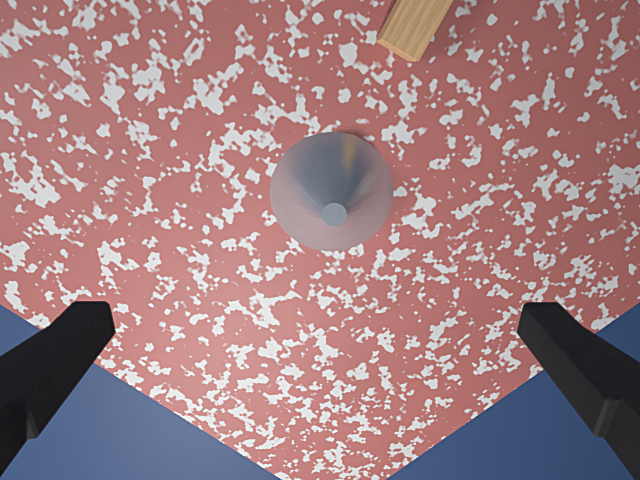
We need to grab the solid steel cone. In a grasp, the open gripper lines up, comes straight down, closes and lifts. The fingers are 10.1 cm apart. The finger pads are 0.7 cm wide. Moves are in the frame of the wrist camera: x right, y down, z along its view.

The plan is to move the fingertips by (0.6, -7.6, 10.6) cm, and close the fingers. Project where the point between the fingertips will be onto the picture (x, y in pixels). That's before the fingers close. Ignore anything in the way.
(331, 128)

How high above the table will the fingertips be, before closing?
2.0 cm

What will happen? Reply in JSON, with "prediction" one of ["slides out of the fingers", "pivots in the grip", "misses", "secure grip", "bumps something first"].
{"prediction": "misses"}

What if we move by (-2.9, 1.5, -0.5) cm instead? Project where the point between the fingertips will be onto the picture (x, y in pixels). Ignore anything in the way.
(197, 383)

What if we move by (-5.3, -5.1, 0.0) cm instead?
(106, 112)

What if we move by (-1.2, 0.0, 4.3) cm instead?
(284, 294)

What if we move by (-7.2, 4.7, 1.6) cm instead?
(69, 471)

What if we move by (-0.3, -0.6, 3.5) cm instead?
(310, 280)

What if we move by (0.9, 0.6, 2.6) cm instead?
(347, 320)

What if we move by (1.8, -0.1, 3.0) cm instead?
(375, 297)
